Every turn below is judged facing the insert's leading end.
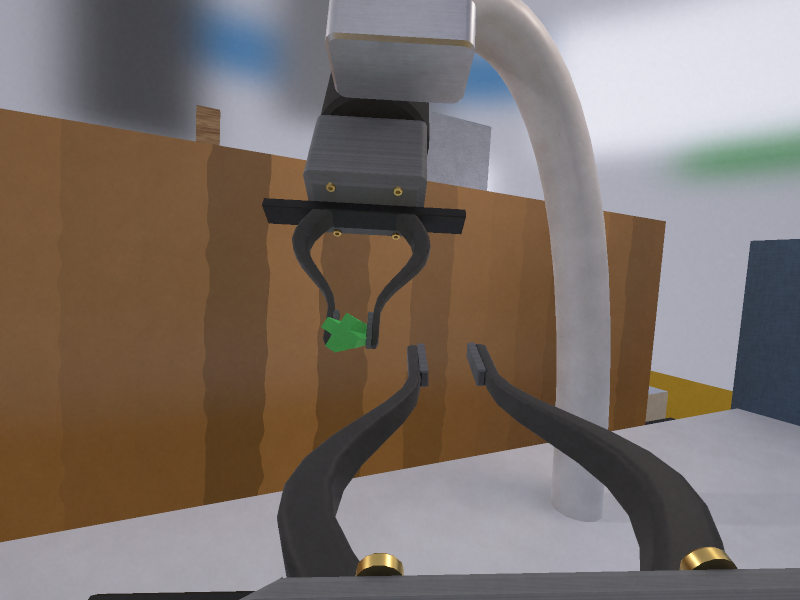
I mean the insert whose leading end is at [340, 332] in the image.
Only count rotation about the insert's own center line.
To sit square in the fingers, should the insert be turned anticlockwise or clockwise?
anticlockwise
